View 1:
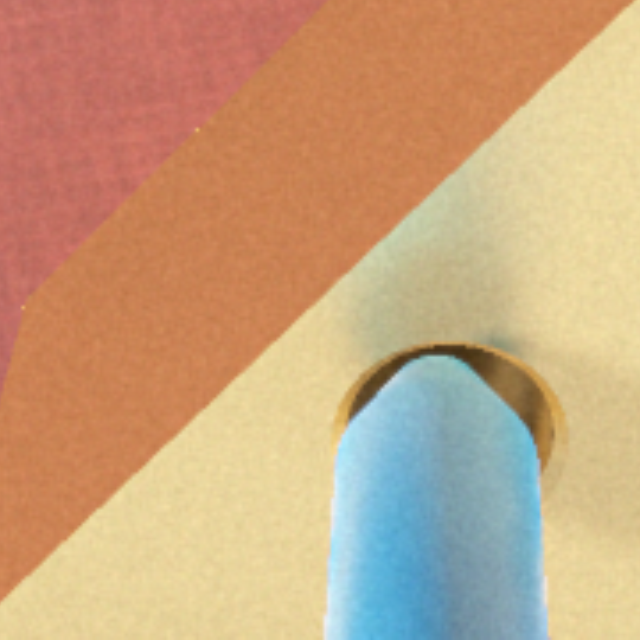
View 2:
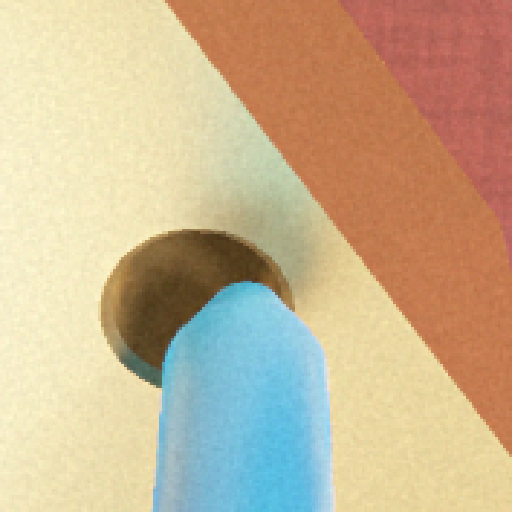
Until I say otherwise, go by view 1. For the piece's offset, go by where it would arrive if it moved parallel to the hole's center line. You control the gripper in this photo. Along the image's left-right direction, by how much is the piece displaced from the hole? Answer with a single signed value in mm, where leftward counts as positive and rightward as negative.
+0.8 mm
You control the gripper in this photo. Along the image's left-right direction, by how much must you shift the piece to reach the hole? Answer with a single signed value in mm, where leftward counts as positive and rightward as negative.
-0.8 mm
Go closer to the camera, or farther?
Farther.
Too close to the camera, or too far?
Too close.
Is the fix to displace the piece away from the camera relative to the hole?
Yes
